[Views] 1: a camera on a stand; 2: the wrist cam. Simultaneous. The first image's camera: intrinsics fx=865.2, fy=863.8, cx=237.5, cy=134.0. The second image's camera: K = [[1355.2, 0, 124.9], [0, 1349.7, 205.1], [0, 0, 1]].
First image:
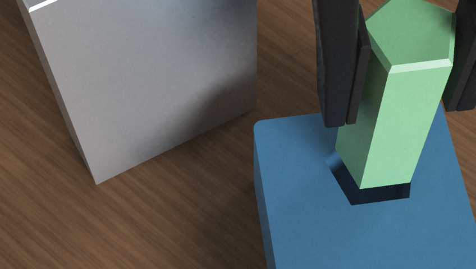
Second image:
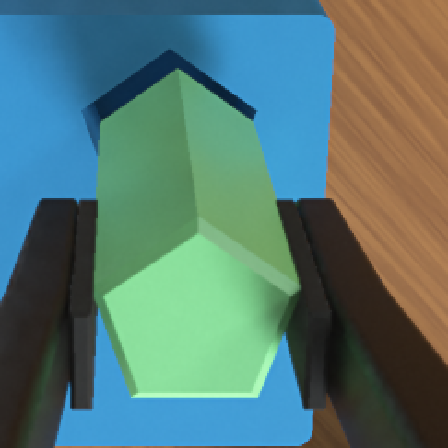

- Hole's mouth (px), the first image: (372, 165)
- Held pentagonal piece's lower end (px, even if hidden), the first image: (376, 156)
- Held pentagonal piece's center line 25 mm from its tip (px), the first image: (389, 111)
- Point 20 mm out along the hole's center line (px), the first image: (381, 131)
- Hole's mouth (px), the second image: (168, 137)
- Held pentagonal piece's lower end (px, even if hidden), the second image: (176, 143)
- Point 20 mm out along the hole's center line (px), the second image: (173, 183)
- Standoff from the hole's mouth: 0.0043 m
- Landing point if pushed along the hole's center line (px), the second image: (175, 134)
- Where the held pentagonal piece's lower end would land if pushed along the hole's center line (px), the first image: (375, 163)

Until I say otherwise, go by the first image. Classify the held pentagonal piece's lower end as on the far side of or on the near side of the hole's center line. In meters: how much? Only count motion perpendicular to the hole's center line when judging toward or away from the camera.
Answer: Far side, 0.0009 m

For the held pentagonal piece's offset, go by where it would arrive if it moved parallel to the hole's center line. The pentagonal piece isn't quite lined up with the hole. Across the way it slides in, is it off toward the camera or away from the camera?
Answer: away

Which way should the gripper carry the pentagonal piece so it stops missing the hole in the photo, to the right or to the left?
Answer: It should carry it to the left.

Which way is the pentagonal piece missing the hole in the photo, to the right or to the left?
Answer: It's missing it to the right.

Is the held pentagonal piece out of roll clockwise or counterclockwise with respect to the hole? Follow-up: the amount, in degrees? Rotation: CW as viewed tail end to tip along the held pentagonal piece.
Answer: 0.0°

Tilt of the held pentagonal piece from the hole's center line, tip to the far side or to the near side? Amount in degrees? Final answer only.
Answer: Near side, 0.1°

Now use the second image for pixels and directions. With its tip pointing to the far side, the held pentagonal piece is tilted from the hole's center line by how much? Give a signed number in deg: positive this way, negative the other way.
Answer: 0.1
